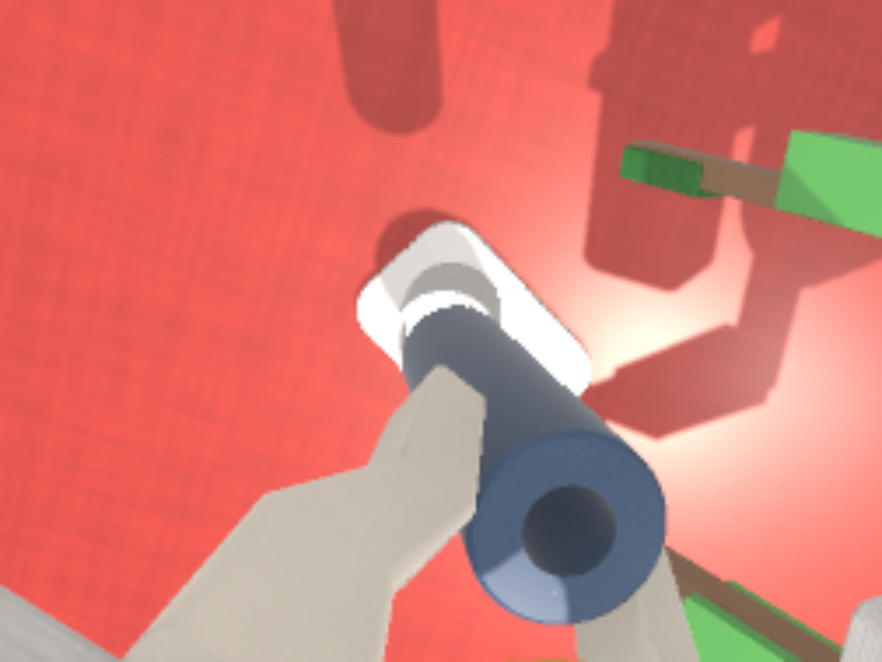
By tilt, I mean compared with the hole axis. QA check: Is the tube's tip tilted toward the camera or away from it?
The tip is tilted 11° away from the camera.

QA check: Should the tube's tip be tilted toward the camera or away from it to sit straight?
The tip should be tilted 11° toward the camera.

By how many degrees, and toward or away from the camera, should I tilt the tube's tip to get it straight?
11 degrees, toward the camera.

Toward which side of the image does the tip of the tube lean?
Left

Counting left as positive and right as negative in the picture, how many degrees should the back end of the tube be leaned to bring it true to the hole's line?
9°

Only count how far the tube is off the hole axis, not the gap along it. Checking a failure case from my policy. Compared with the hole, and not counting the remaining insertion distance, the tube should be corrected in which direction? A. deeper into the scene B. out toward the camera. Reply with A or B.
A

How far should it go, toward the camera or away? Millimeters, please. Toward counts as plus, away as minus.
-19.4 mm

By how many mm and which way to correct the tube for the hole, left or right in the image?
3.6 mm left

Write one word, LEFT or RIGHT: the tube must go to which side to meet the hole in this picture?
LEFT
